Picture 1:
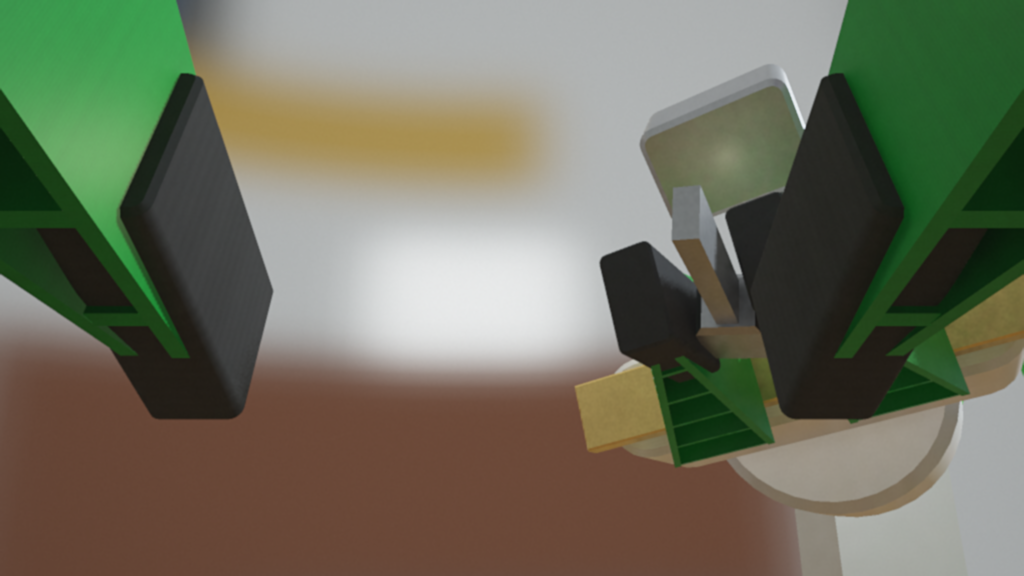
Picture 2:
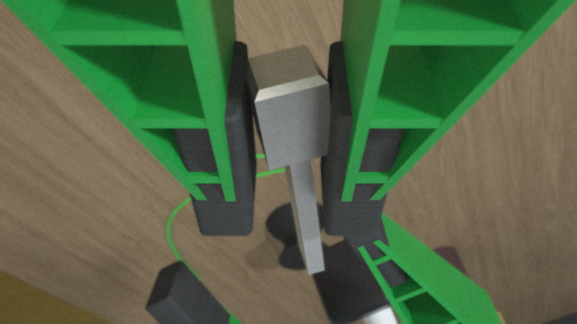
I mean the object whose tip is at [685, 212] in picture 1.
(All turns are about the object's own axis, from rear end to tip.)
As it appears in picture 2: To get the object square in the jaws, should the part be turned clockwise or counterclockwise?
clockwise
